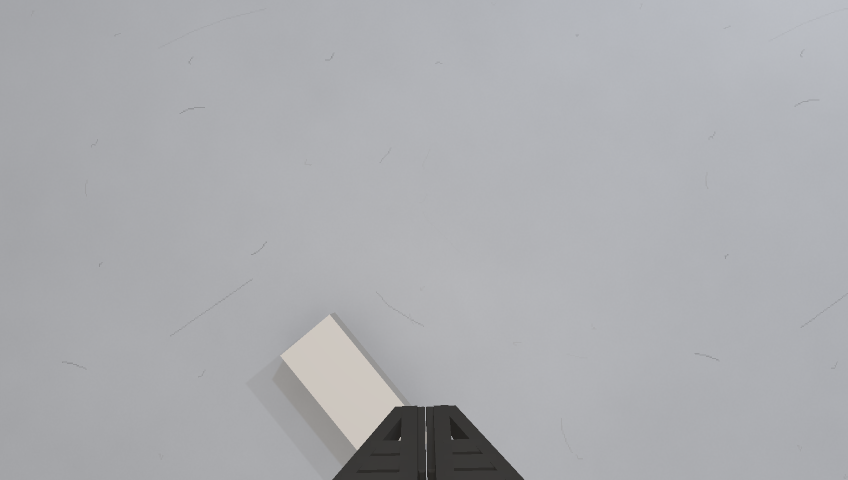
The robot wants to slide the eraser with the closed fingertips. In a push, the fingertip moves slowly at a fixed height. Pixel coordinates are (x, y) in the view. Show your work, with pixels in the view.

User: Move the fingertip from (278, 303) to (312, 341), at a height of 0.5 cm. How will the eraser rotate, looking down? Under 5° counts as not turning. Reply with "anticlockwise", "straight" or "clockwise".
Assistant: Center of mass: (357, 393)
The line of the push goes through the center of mass.
That leaves almost no lever to turn it.
Answer: straight
